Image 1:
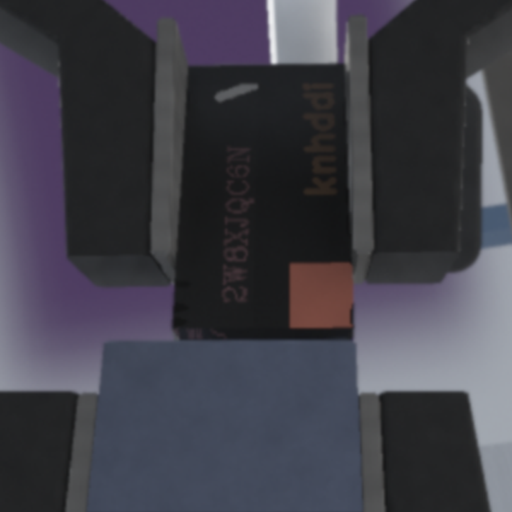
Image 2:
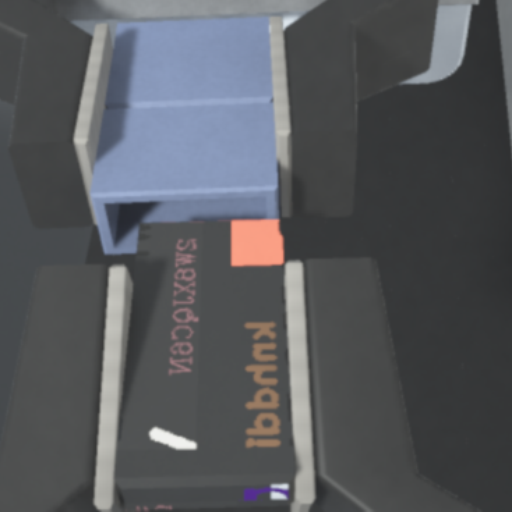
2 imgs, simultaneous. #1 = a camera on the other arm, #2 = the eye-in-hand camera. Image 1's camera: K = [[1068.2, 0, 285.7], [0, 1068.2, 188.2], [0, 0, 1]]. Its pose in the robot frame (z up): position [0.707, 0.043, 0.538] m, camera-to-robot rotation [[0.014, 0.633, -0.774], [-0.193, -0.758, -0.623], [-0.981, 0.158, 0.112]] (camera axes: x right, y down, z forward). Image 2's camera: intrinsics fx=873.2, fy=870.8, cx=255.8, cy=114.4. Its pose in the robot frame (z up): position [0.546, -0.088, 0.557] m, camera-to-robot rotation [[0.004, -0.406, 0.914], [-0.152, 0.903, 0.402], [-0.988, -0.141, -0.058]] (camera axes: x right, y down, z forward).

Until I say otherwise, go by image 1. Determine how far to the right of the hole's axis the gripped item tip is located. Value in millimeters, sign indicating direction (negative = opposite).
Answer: 3
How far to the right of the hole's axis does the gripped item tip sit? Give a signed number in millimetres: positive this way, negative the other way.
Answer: 3
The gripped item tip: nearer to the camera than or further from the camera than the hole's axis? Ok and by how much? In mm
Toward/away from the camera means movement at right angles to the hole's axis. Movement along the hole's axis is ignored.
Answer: 0 mm
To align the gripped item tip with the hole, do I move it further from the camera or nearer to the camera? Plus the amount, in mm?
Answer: 0 mm
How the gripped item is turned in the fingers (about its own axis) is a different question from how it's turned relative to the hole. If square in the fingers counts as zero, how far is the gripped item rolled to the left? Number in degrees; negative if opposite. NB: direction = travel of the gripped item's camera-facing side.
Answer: 0
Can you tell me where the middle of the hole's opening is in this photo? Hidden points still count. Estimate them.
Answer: x=232, y=364
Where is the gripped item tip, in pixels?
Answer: x=264, y=348
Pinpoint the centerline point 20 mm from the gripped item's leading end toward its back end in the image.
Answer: x=266, y=171
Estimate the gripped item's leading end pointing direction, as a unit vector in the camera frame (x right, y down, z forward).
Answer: [0.00, 0.84, -0.54]
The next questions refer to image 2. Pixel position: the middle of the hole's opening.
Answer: x=188, y=223
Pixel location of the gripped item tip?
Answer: x=211, y=233
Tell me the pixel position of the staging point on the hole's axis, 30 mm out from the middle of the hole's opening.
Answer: x=177, y=455
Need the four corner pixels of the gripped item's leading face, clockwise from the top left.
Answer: x=146, y=222, x=275, y=219, x=275, y=243, x=149, y=246
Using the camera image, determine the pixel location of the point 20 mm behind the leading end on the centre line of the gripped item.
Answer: x=208, y=379
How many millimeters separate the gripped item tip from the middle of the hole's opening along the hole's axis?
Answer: 2 mm
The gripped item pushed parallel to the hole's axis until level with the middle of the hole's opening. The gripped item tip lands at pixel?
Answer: x=211, y=223
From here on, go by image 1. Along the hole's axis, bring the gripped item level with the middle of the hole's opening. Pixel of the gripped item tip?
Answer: x=263, y=363
